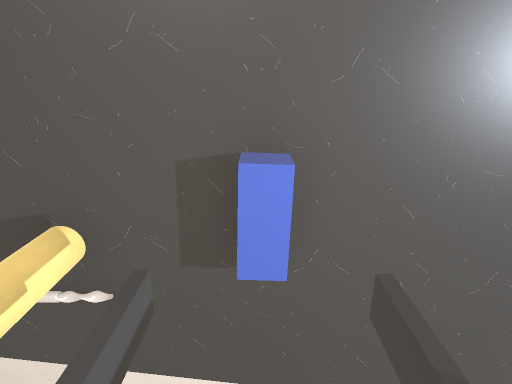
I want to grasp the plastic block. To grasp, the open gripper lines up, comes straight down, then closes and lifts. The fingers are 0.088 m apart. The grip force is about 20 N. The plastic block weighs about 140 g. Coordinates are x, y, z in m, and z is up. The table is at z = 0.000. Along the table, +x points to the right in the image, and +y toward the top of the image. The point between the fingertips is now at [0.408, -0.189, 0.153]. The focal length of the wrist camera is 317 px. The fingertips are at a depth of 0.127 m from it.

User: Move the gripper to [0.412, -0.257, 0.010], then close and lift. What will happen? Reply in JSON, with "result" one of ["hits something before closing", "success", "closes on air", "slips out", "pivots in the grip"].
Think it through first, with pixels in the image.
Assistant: Open fingertips: [214, 258] and [313, 260]
Their height above the table: 0.010 m
Way in: clear.
The fingers overlap it by 0.029 m from their tips.
Width at the pads: 0.039 m
Once gripped, the pads press on it head-on.
Weight: about 140 g
Center of mass: [263, 215], 0.045 m horizontally from the middle of where it's gripped
The pads can hold that.
Answer: {"result": "success"}
